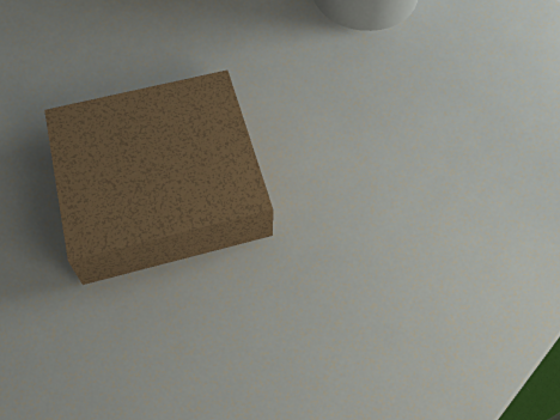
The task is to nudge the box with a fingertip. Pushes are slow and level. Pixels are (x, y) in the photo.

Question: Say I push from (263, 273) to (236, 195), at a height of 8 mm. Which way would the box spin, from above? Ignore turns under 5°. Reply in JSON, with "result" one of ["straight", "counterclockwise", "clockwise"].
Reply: {"result": "counterclockwise"}
